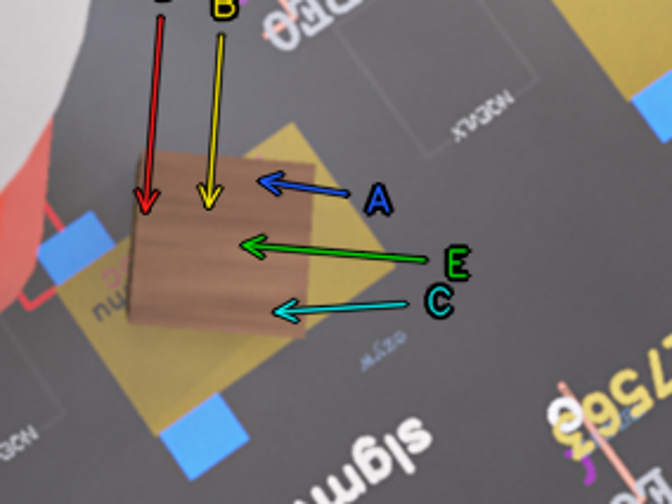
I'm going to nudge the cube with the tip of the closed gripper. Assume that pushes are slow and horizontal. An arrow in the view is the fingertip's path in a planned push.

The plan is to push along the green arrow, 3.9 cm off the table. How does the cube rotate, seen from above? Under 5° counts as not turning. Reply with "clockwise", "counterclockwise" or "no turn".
no turn
